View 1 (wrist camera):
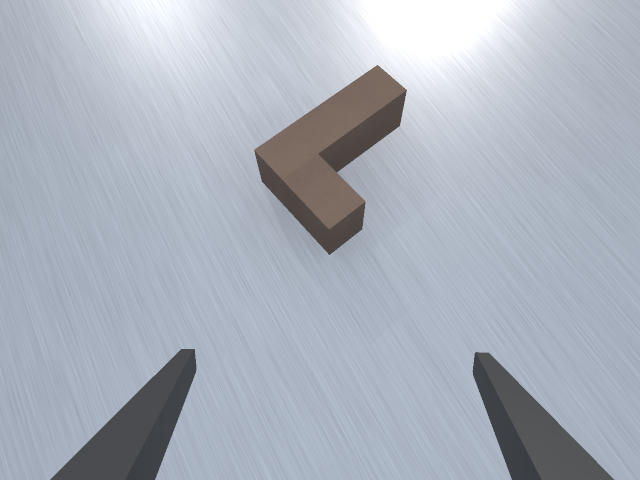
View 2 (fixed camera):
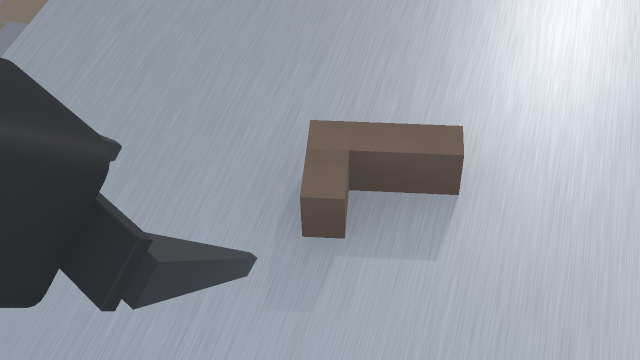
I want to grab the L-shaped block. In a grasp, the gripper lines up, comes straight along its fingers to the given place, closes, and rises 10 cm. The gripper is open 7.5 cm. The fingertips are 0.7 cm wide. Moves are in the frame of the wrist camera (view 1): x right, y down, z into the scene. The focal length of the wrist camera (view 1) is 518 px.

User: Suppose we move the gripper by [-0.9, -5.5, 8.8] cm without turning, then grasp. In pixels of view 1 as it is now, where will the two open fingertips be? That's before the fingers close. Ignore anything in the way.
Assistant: [223, 188] and [394, 189]

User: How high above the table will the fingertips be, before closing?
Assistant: 1.3 cm

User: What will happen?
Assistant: It's held firmly, and lifts cleanly.

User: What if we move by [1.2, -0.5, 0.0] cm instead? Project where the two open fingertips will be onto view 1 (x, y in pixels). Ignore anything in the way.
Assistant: [238, 339] and [516, 342]

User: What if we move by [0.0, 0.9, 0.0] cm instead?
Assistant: [195, 390] and [473, 394]

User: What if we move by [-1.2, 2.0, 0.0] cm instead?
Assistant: [152, 431] and [430, 435]

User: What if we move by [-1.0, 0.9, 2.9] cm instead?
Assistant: [186, 365] and [416, 368]

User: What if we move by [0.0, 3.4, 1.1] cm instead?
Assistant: [204, 466] and [462, 471]
